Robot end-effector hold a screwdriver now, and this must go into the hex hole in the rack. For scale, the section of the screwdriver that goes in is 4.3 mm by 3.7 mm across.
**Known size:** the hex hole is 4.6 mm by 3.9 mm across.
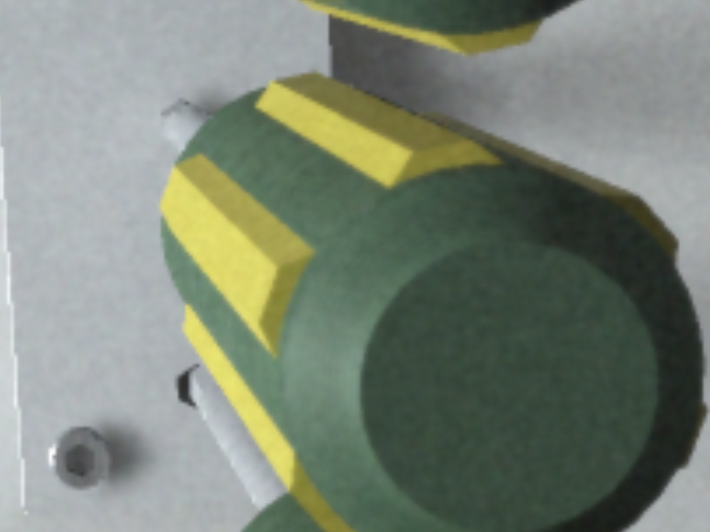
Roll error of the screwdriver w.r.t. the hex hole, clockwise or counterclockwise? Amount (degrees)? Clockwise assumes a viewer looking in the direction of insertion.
Clockwise, 4°

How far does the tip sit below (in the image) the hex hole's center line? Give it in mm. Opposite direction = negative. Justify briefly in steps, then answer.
Tip at (209, 382), hex hole at (197, 387)
Gap along the axis ≈ 8.4 mm
Pushed straight in, it lands at (198, 365)
Its miss has a component of 21.9 px up in the image
Scale that way ≈ 10.22 px/mm
Offset = 21.9 / 10.22 = 2.1 mm
=> -2.1
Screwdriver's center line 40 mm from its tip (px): (274, 482)
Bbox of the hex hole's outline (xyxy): [176, 365, 218, 409]
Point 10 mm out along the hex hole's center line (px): (211, 408)
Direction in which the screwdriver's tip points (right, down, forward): [0.03, -0.11, 0.99]
